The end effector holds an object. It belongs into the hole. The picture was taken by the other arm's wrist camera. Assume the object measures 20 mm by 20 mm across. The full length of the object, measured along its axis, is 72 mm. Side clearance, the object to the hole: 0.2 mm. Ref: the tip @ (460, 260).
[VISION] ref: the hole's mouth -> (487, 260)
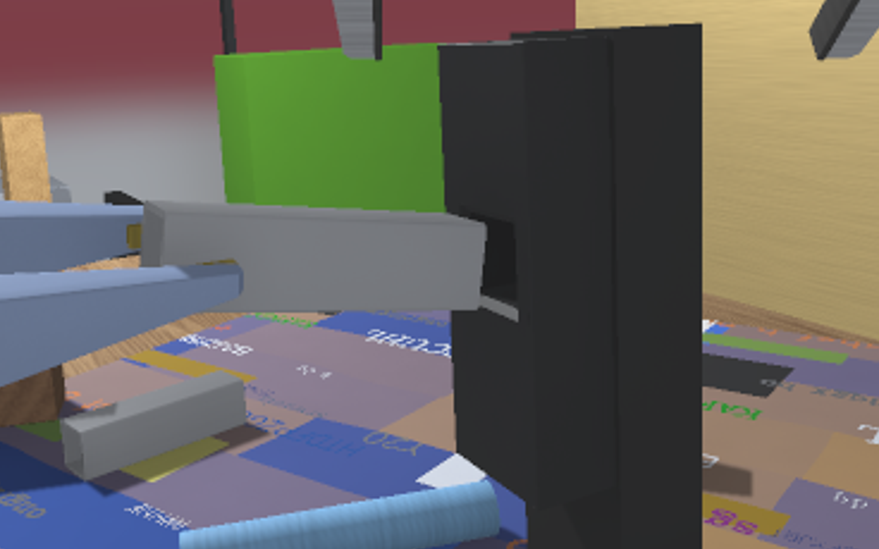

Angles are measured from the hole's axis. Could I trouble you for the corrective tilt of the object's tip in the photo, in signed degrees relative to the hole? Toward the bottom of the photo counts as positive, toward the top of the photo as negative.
-10°
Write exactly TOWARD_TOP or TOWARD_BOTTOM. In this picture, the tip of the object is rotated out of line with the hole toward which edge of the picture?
TOWARD_BOTTOM
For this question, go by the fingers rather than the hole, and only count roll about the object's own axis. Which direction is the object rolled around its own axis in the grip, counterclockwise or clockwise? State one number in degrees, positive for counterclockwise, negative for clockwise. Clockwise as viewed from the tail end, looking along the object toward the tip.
+13
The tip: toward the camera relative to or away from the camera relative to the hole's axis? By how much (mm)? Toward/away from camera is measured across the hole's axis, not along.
Toward, 2.1 mm
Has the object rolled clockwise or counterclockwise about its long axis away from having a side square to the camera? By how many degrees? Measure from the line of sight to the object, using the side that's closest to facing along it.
Clockwise, 10°
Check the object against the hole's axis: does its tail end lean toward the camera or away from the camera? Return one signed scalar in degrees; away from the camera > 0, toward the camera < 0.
-2
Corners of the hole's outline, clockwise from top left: (463, 212), (509, 225), (512, 311), (467, 292)
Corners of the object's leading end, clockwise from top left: (443, 212), (487, 224), (478, 311), (435, 293)
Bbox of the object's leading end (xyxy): [435, 212, 487, 311]
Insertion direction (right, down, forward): [0.89, -0.12, 0.45]
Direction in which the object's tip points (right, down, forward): [0.89, 0.05, 0.46]
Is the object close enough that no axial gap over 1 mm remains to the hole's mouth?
No
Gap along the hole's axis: 8.5 mm
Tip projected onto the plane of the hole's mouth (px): (490, 254)
